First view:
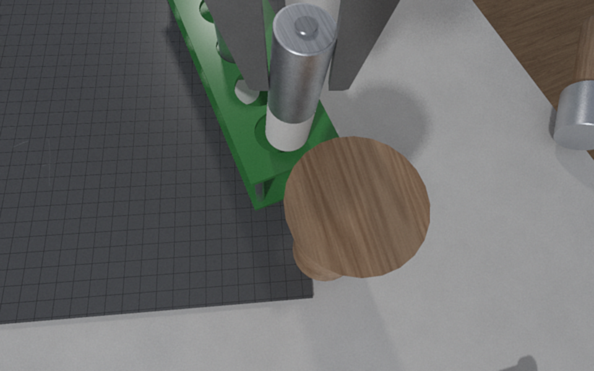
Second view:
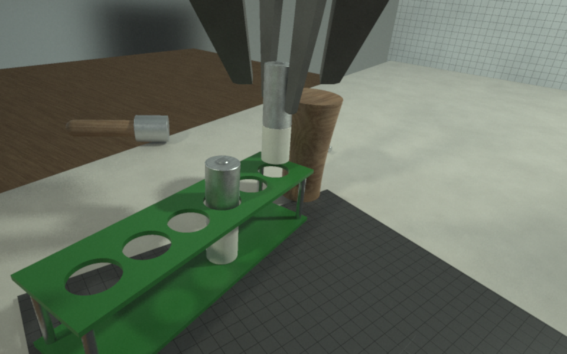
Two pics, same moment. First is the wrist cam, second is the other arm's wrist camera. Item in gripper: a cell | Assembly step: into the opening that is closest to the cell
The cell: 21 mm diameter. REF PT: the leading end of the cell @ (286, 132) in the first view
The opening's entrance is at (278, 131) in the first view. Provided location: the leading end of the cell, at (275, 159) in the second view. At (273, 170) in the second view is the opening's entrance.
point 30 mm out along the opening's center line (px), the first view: (278, 98)
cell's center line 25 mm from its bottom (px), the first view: (291, 104)
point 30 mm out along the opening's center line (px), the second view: (276, 132)
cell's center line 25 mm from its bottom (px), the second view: (276, 127)
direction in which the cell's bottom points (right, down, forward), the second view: [-0.06, 0.91, 0.42]
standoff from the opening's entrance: 6.4 mm
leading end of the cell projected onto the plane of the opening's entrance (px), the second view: (274, 166)
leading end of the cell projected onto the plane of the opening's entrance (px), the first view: (286, 138)

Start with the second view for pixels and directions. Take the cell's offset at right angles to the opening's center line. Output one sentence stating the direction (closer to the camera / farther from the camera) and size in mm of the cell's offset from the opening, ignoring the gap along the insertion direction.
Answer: The cell is 5.6 mm farther from the camera.

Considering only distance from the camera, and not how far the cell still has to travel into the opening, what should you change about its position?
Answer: Move it closer to the camera

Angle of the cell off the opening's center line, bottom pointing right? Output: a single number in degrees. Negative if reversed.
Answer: +1

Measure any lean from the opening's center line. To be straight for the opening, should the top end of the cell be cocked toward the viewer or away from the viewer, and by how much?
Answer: Toward the viewer, 2°

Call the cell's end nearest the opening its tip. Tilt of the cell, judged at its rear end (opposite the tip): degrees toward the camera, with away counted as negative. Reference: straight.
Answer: -2°
